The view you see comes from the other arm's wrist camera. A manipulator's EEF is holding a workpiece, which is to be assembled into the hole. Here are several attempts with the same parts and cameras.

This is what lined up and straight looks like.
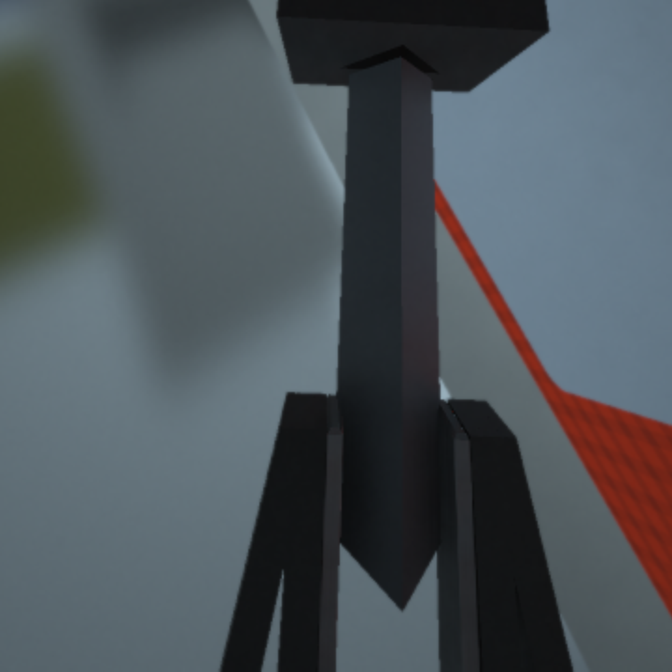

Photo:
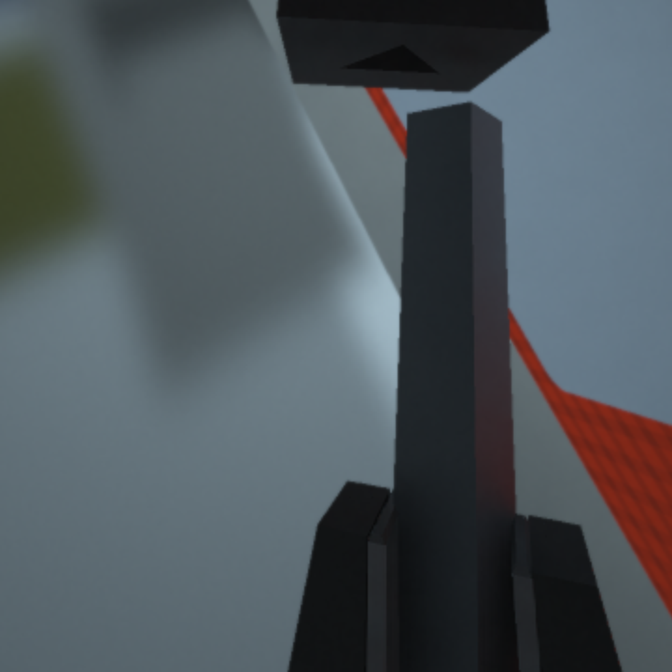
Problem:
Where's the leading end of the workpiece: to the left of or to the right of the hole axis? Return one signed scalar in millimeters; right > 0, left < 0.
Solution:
+6.0
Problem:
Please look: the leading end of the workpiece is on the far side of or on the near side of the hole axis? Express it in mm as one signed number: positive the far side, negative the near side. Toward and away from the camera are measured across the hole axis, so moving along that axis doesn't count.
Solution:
-3.2
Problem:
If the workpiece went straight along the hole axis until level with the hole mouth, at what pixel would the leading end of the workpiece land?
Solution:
[456, 53]
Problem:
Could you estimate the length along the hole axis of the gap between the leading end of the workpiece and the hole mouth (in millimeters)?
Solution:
5.4
